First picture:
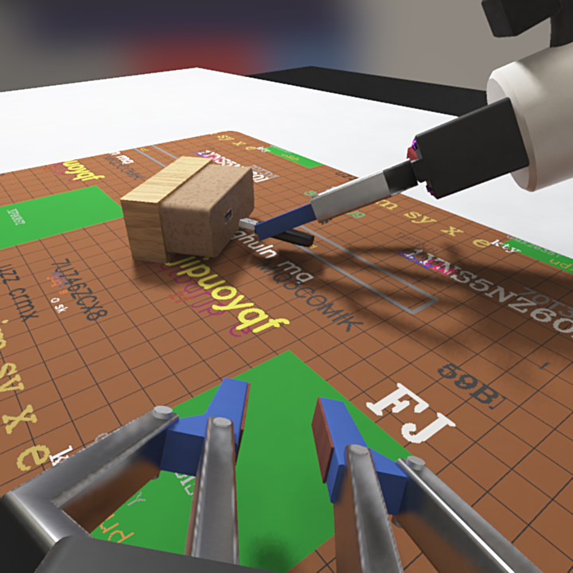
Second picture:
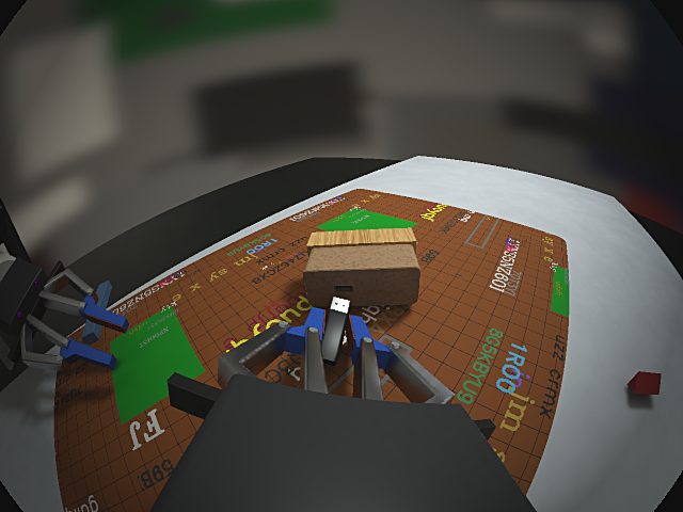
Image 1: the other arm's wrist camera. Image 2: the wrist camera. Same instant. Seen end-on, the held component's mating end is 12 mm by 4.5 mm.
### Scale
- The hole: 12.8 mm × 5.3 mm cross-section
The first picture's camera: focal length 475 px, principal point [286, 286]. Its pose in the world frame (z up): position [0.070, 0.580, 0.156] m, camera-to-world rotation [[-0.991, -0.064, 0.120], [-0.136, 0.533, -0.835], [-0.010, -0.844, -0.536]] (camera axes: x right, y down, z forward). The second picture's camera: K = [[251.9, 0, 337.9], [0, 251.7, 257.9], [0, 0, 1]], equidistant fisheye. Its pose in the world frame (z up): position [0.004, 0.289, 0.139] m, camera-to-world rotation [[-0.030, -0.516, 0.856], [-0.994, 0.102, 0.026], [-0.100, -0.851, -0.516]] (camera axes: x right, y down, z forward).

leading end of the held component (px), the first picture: [242, 222]
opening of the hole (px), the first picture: [228, 215]
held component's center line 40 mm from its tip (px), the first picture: [297, 237]
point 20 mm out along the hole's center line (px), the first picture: [256, 218]
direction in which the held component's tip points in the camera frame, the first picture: [-0.93, -0.29, 0.25]
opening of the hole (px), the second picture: [344, 288]
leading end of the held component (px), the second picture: [341, 300]
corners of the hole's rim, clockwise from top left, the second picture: [335, 286], [352, 285], [352, 291], [335, 291]
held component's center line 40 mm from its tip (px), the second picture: [328, 348]
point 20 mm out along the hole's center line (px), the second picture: [341, 306]
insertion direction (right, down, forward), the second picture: [0.09, -0.52, 0.85]
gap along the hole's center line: 10.4 mm
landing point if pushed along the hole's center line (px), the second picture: [342, 291]
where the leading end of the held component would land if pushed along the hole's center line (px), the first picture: [227, 220]
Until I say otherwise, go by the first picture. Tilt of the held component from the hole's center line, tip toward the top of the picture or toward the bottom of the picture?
up
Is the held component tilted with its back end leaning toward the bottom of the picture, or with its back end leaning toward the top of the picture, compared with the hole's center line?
down
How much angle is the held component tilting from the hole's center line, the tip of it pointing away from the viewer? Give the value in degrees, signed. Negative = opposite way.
3
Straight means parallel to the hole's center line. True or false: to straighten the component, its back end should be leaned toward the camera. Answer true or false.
false
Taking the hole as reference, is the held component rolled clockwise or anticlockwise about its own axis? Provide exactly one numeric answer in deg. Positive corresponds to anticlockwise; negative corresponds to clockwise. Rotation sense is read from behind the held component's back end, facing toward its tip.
-18
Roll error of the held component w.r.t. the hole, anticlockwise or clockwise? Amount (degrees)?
clockwise, 18°
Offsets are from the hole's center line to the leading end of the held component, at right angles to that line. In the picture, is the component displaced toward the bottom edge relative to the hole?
Yes
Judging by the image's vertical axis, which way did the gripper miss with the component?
Down
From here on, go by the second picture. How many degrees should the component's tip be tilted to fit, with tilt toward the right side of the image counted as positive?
-5°
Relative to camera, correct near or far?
Near
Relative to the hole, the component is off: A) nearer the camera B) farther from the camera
B
